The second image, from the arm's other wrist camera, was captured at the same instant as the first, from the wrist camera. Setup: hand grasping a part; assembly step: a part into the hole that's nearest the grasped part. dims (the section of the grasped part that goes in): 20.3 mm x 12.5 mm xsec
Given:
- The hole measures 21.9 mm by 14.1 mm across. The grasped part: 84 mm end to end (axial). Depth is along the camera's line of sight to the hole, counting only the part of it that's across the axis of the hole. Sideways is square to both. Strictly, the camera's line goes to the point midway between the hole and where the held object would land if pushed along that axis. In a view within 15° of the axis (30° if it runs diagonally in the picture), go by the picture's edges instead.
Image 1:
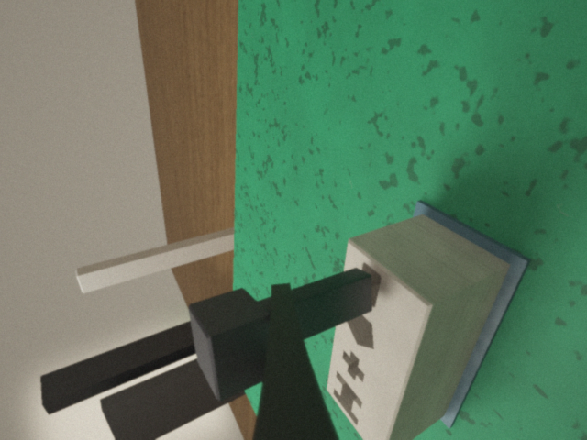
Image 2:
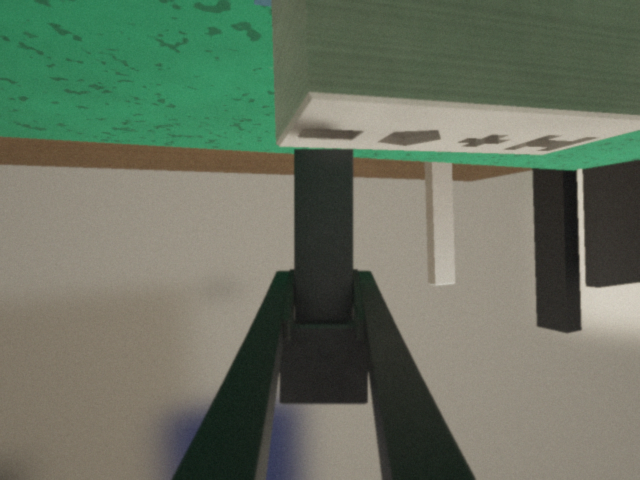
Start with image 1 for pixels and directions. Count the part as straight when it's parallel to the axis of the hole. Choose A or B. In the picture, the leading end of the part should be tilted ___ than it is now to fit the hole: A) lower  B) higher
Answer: B

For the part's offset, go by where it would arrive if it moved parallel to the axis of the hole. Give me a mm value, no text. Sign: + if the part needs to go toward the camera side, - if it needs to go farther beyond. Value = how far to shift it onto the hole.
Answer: -5

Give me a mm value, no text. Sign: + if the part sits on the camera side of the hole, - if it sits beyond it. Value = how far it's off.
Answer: 5

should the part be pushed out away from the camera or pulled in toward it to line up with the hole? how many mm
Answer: pushed out away from the camera, 5 mm

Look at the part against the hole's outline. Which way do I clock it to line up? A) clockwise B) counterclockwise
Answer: A
